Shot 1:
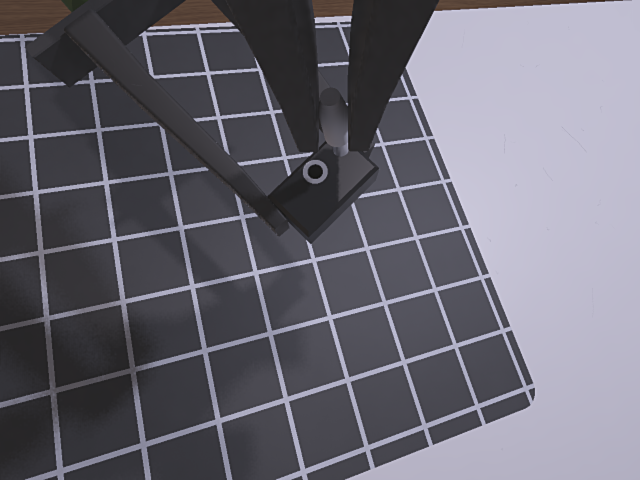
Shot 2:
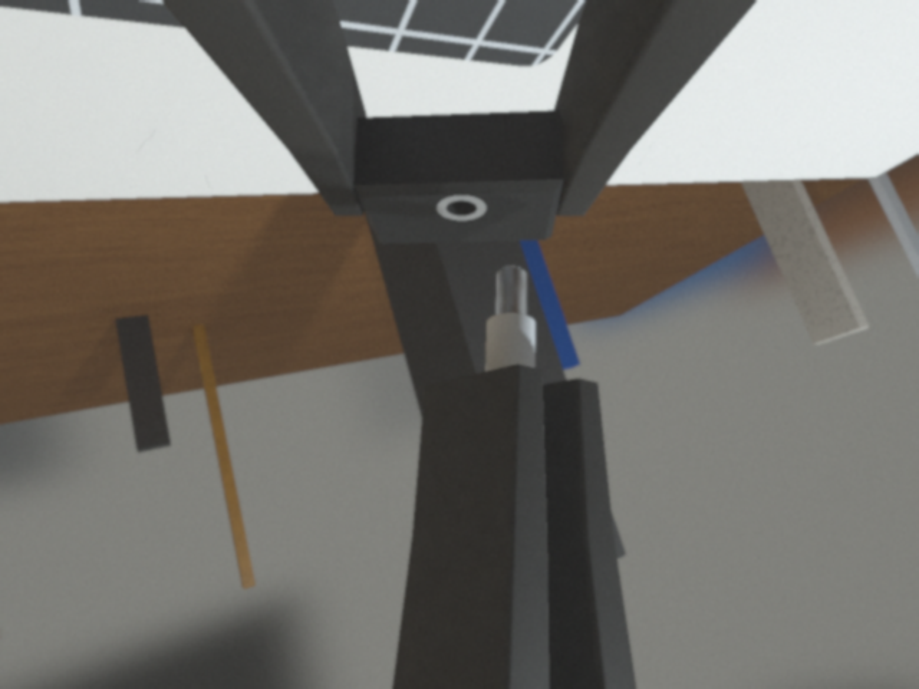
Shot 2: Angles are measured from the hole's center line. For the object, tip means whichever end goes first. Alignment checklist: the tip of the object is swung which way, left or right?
right

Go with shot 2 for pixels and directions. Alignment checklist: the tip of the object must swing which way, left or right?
left

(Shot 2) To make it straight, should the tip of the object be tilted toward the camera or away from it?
The tip should be tilted 7° toward the camera.

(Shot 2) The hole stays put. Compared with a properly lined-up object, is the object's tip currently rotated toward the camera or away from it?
The tip is rotated 7° away from the camera.

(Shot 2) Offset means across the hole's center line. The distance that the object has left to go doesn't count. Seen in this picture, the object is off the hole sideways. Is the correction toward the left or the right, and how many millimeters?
Toward the left, 9 mm

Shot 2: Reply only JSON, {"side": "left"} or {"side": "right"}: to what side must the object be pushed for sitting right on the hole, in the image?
{"side": "left"}

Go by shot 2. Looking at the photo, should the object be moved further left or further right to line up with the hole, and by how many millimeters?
Further left, 9 mm

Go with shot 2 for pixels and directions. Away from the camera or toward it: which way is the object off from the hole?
away

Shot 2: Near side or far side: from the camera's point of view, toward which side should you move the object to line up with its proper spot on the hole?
Near side

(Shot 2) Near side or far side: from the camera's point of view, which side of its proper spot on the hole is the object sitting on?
Far side
